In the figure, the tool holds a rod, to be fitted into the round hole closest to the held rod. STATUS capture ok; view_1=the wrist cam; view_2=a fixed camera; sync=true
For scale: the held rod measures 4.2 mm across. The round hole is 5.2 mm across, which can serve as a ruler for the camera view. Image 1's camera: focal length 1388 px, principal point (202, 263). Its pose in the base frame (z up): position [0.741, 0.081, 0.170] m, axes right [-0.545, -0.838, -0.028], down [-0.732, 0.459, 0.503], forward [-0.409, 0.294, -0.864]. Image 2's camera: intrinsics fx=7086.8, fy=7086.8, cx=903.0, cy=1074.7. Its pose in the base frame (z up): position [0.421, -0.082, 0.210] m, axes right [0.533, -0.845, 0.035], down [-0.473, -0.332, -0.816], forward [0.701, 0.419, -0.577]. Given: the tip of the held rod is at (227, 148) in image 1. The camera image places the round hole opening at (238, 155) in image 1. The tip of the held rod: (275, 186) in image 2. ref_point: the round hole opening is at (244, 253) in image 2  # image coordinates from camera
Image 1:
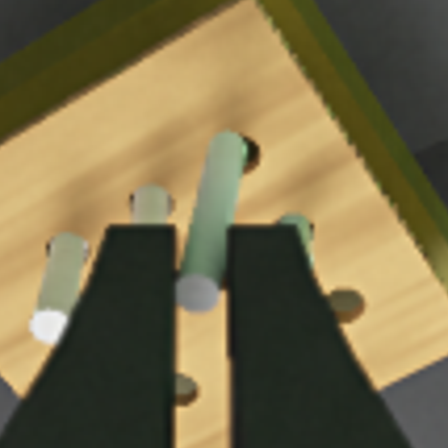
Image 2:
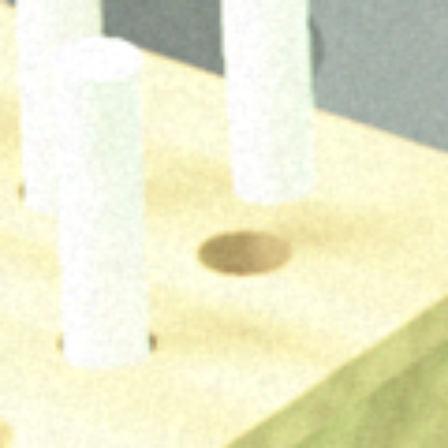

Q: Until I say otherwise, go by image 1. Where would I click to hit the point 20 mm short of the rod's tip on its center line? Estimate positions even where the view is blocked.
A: (208, 238)
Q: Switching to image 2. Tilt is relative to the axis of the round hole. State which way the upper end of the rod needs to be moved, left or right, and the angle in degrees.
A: Right, 2 degrees
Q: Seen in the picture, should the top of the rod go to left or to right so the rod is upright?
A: right
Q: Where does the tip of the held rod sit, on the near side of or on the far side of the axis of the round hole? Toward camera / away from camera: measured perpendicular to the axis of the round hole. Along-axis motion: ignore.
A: far side
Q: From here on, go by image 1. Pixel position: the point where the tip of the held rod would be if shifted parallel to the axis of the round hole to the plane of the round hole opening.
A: (227, 137)
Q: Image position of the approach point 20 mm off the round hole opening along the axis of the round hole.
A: (237, 242)
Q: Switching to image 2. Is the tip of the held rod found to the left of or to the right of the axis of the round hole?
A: right
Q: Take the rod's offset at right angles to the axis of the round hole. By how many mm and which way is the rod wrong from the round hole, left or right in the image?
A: 1.7 mm right
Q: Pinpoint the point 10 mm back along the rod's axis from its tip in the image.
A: (264, 8)
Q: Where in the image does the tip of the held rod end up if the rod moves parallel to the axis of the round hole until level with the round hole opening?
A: (276, 236)
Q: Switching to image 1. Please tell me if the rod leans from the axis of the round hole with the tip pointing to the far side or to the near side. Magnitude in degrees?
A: 1 degree to the near side
